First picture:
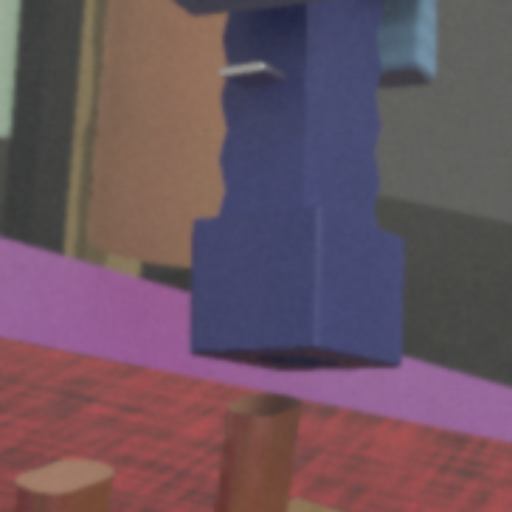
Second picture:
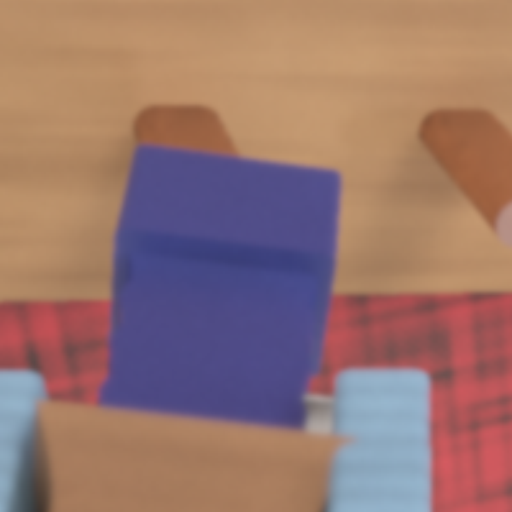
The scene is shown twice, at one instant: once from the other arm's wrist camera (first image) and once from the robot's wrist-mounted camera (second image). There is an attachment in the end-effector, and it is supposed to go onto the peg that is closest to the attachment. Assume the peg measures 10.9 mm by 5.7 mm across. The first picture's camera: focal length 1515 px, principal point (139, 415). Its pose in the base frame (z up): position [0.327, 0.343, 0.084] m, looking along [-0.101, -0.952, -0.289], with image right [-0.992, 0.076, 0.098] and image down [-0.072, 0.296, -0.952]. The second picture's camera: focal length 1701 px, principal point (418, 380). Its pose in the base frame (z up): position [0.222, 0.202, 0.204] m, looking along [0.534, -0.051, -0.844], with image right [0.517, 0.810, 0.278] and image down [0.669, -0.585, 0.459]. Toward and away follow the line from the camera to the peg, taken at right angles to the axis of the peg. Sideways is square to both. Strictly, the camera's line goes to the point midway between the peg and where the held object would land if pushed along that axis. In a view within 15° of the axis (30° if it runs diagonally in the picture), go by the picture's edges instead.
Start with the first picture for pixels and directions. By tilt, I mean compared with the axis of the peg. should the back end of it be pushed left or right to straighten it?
right
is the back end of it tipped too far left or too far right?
left
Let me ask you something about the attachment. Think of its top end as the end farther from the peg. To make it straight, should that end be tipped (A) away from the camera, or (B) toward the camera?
B
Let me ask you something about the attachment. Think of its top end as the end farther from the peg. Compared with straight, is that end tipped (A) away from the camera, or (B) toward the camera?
A
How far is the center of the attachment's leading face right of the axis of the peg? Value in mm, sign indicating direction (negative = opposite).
2.9
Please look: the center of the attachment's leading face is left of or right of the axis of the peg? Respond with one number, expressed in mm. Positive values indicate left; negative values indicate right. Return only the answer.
-2.9
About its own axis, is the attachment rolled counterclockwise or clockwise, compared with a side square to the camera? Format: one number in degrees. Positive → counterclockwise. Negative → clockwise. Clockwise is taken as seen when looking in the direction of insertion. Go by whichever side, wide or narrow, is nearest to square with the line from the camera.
-28
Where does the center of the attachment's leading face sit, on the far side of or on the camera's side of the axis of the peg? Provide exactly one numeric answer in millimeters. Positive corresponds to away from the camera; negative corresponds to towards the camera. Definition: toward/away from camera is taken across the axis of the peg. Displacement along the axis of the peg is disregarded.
-1.2
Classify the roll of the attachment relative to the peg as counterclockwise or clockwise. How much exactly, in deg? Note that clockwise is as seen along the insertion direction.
Clockwise, 1 deg
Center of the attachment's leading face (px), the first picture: (297, 361)
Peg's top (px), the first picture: (264, 404)
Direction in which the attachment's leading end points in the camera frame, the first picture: [-0.03, 1.00, -0.06]
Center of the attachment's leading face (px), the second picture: (233, 218)
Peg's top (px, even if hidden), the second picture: (224, 225)
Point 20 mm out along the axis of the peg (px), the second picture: (262, 305)
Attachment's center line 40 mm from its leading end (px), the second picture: (191, 497)
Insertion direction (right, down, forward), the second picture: [-0.28, -0.46, 0.84]
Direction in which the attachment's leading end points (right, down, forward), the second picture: [0.01, -0.66, 0.75]
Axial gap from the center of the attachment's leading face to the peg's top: 5.6 mm
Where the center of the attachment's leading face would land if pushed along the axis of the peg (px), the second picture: (223, 198)
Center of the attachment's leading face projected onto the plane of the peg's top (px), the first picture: (291, 410)
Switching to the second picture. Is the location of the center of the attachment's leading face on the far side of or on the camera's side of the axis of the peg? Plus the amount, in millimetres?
Camera's side, 2.9 mm
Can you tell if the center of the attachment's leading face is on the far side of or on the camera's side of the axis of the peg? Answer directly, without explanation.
Camera's side
